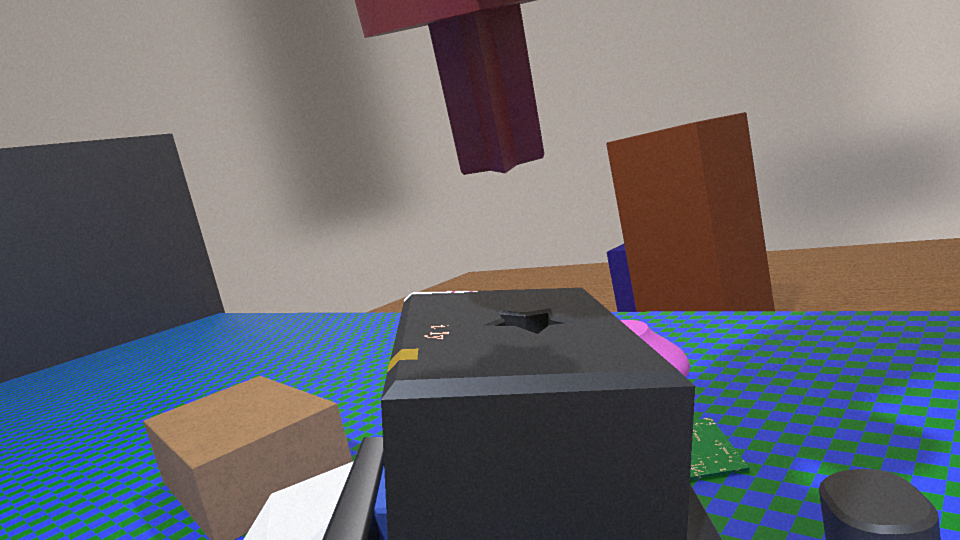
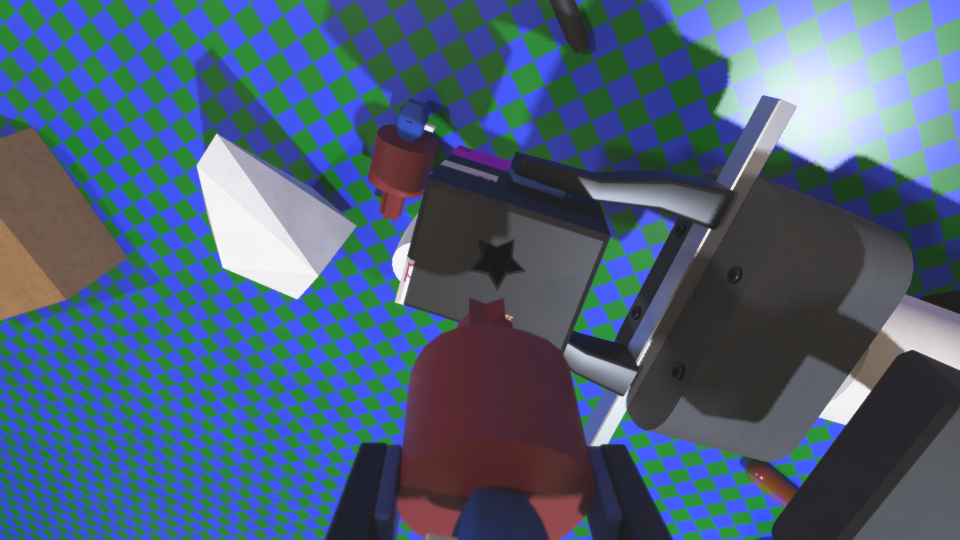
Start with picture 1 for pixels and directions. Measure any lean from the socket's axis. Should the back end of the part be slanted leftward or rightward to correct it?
It should be slanted rightward.

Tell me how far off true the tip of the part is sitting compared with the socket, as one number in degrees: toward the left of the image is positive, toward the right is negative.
-10°

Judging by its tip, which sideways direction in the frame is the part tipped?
Right

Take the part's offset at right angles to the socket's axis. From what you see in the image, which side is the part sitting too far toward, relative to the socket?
The left

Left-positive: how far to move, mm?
-3.9 mm

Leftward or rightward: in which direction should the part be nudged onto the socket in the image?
Rightward

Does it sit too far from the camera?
No.

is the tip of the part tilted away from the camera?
yes

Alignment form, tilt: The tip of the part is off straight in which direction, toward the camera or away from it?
The tip is off straight by 13° away from the camera.

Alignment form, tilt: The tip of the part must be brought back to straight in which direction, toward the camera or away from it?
The tip must be brought back 13° toward the camera.
